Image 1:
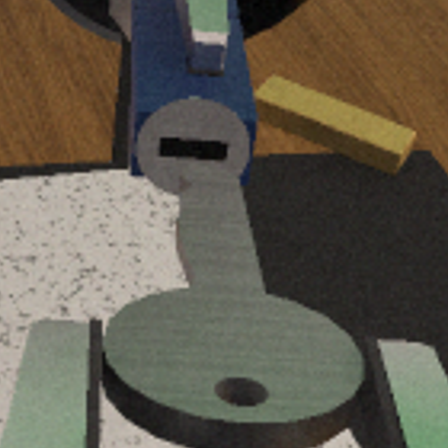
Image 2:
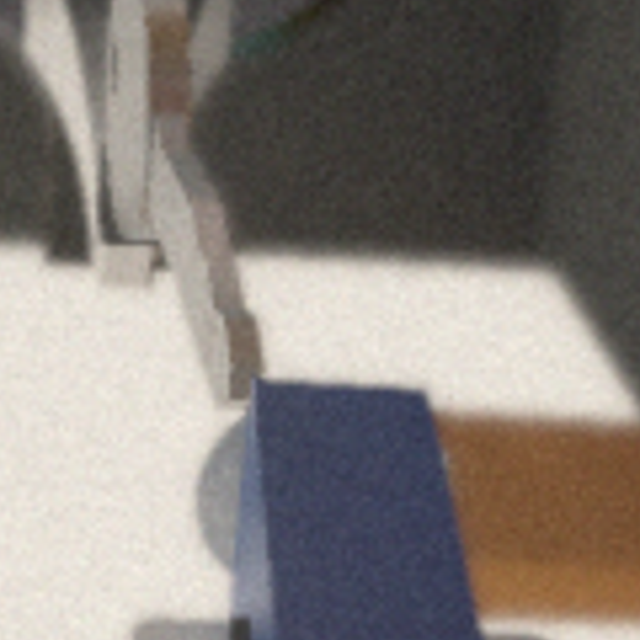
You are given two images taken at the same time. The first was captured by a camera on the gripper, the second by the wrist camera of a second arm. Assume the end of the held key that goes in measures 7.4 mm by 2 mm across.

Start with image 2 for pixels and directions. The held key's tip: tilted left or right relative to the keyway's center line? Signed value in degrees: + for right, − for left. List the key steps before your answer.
Tip at [246, 381]
30 mm back along its center line: [165, 155]
If it were straight, that would be at [228, 158]
The difference has a component of 61.7 px left
At about 14.67 px/mm, that's 61.7 / 14.67 = 4.2 mm
Its back end leans asin(4.2 / 30) = 8° that way, so its tip points right
So: 8
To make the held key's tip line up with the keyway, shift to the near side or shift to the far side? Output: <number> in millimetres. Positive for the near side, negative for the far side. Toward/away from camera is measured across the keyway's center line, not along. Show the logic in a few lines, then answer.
Image 2: tip at [246, 381], keyway at [324, 500]
Image 1: tip at [201, 172], keyway at [193, 149]
Let g be the gap along the axis, d the offset away from image 2's camera, and s the offset to the right in image 2
s ≈ -3.4 mm
In image 2 it looks 7.1 mm out along the axis: 0.57 g - 0.82 d - 0.02 s = 7.1
In image 1 it looks 2.6 mm out along the axis: 0.49 g + 0.32 d + 0.81 s = 2.6
Solving: g = 11.4 mm, d = -0.7 mm
So: -0.7
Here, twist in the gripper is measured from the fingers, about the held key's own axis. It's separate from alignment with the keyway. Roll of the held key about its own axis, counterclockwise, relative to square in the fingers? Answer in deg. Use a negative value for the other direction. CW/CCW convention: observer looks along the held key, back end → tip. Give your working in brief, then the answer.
Across its tip, its midline runs from [229, 382] to [264, 381]
Square in the fingers, that would run from [229, 382] to [264, 381]
So it's rolled about 0°
So: 0
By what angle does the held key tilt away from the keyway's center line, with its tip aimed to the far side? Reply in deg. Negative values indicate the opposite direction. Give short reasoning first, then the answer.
Tip at [246, 381]
30 mm back along its center line: [165, 155]
If it were straight, that would be at [228, 158]
The difference has a component of 11.3 px to the near side
At about 13.23 px/mm, that's 11.3 / 13.23 = 0.9 mm
Its back end leans asin(0.9 / 30) = 2° that way, so its tip points to the far side
So: 2
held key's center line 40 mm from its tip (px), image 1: [232, 367]
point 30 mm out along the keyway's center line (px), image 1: [205, 301]
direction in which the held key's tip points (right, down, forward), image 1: [-0.09, -0.49, 0.87]
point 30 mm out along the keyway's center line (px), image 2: [289, 235]
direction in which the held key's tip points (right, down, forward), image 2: [0.20, 0.62, -0.76]
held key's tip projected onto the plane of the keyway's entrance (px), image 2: [256, 497]
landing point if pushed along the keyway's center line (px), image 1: [196, 122]
